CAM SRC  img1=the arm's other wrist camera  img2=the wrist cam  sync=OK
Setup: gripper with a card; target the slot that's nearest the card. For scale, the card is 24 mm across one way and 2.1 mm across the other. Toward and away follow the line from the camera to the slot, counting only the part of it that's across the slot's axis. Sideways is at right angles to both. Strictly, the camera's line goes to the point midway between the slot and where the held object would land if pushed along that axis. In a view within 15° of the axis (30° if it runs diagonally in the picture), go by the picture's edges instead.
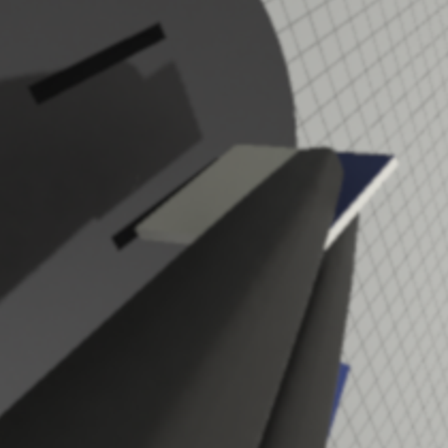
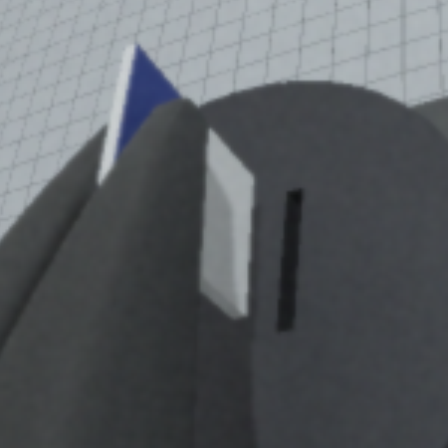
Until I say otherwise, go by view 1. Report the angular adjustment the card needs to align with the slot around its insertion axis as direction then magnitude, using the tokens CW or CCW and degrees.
CW 3

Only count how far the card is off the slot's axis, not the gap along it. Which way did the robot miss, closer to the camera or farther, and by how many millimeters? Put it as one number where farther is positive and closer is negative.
-3.2 mm

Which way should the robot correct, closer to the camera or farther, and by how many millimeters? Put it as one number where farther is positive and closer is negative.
+3.2 mm

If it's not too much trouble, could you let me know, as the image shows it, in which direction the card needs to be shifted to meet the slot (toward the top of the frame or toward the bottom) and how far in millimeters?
Toward the bottom of the frame, 2.4 mm
